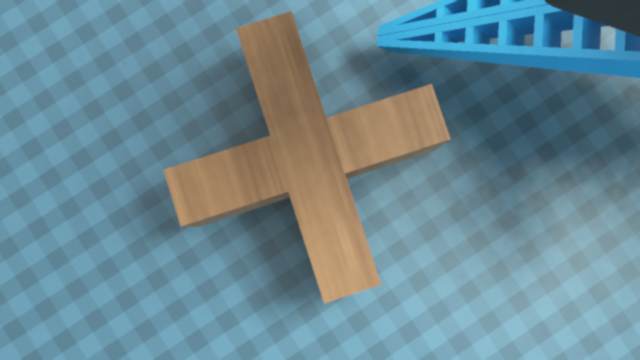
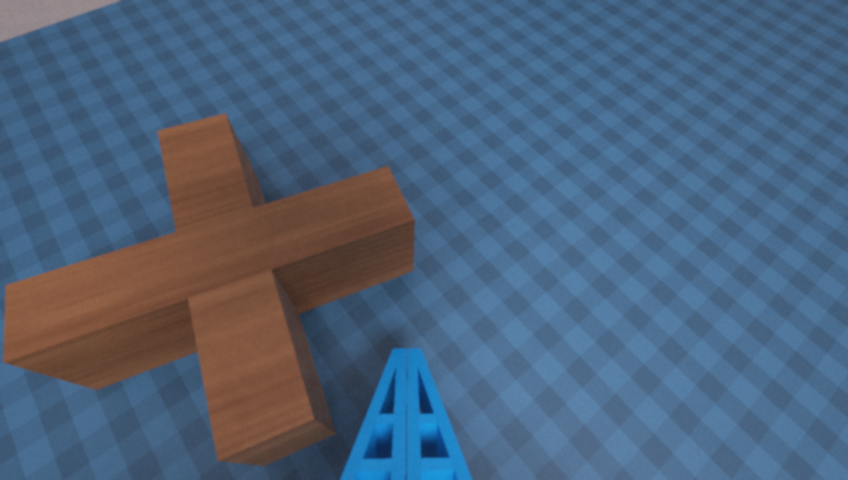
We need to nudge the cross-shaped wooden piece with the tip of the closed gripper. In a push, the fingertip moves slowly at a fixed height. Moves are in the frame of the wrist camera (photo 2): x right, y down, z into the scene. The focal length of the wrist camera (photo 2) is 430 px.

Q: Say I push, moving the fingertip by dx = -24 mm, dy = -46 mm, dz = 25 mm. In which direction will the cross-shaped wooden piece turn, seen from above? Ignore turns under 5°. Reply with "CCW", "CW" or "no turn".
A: CCW

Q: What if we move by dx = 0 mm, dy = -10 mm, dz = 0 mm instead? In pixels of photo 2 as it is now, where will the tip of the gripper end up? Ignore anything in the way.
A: [406, 327]

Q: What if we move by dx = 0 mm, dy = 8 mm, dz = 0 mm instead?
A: [406, 389]

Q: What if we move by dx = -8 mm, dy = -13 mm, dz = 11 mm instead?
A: [380, 309]

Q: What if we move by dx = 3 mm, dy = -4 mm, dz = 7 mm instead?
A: [418, 340]
